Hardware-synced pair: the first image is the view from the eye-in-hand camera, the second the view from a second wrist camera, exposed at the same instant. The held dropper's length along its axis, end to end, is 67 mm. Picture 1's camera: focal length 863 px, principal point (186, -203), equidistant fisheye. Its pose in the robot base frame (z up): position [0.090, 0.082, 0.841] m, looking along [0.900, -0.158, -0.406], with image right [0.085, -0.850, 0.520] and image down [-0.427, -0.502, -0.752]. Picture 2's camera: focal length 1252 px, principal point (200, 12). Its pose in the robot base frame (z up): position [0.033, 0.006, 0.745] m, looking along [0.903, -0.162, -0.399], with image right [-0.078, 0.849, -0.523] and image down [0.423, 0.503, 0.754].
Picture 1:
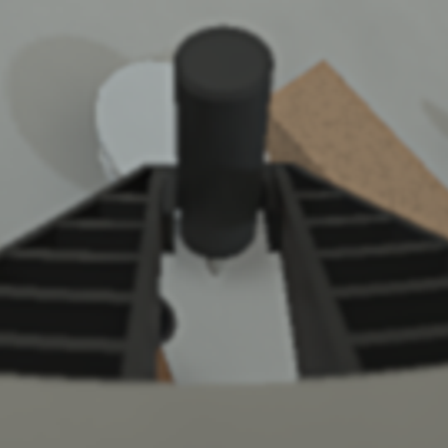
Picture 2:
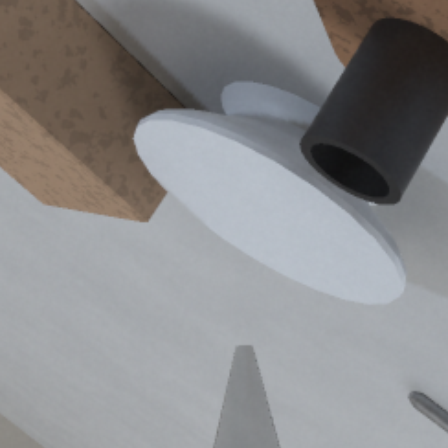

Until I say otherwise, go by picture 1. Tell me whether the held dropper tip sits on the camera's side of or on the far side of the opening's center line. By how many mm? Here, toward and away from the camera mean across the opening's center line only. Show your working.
Picture 1: tip at (215, 272), opening at (148, 316)
Picture 2: tip at (244, 347), opening at (349, 170)
Let g be the gap along the axis, d the offset away from picture 1's camera, and s the offset downward in picture 1
s ≈ 0.9 mm
In picture 1 it looks 15.9 mm out along the axis: 0.62 g + 0.78 d = 15.9
In picture 2 it looks 24.6 mm out along the axis: 0.93 g + 0.28 d - 0.22 s = 24.6
Solving: g = 27.0 mm, d = -1.1 mm
=> Camera's side, 1.1 mm
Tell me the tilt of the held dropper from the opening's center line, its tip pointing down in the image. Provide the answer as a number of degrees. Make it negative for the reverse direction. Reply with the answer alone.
+20
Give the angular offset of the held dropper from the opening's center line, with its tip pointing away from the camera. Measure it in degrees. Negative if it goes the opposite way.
+25
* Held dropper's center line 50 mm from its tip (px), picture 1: (221, 127)
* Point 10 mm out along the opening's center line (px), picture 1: (171, 299)
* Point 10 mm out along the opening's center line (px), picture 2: (312, 234)
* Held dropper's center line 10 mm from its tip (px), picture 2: (246, 433)
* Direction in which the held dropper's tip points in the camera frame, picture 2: [0.00, -0.86, 0.52]
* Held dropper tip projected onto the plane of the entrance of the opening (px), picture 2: (351, 167)
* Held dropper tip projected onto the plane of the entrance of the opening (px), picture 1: (147, 321)
